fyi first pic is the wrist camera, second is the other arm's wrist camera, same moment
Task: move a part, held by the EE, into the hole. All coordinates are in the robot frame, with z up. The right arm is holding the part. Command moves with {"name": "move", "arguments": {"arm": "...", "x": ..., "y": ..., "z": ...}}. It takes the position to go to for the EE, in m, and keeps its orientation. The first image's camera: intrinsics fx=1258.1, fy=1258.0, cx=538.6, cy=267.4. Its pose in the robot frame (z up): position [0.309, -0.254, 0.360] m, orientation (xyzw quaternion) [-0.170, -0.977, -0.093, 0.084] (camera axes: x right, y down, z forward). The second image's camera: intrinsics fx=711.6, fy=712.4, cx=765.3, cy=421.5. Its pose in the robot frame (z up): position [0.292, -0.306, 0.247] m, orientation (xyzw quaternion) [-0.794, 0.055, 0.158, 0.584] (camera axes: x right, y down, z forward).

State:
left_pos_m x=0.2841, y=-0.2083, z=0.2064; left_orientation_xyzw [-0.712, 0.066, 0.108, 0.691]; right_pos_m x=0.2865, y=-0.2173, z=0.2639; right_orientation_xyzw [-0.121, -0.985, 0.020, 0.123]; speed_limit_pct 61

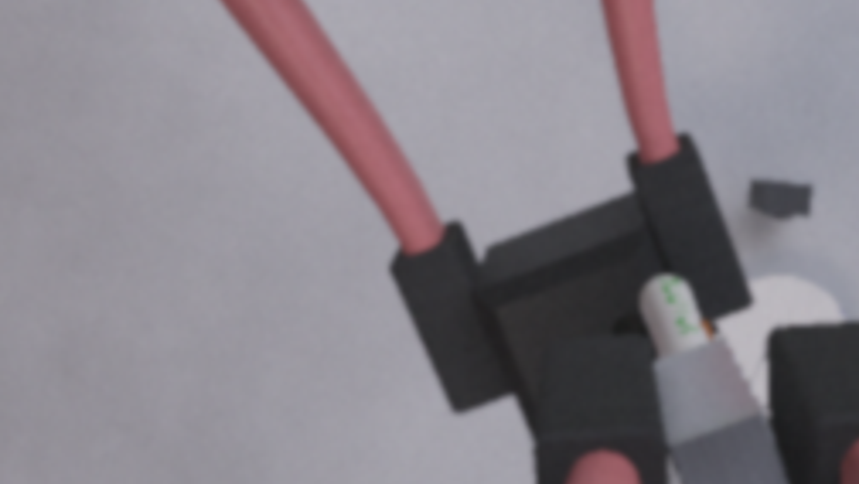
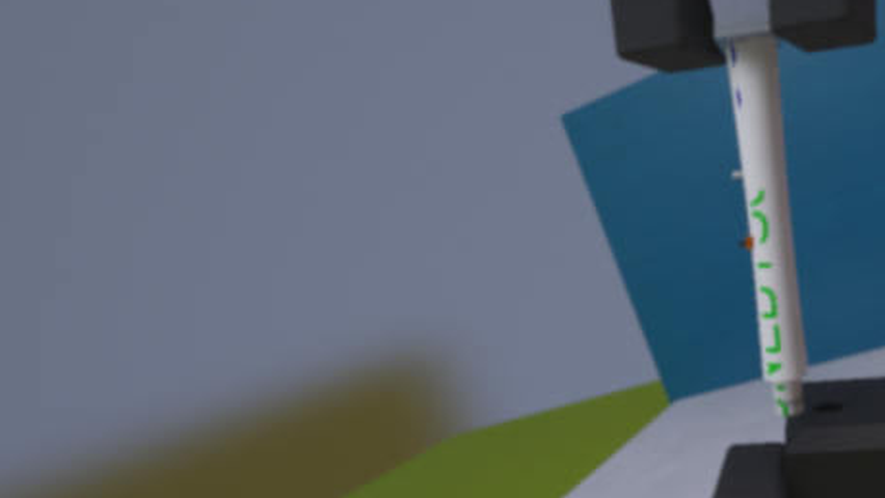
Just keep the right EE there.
{"name": "move", "arguments": {"arm": "right", "x": 0.2865, "y": -0.2173, "z": 0.2639}}
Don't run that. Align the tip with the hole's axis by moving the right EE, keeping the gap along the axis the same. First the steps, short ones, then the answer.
Now at x=0.2865, y=-0.2173, z=0.2639
Move by x=0.0049, y=0.0036, z=-0.0012
x: 0.2865 + 0.0049 = 0.2914
y: -0.2173 + 0.0036 = -0.2137
z: 0.2639 - 0.0012 = 0.2627
So: {"name": "move", "arguments": {"arm": "right", "x": 0.2914, "y": -0.2137, "z": 0.2627}}
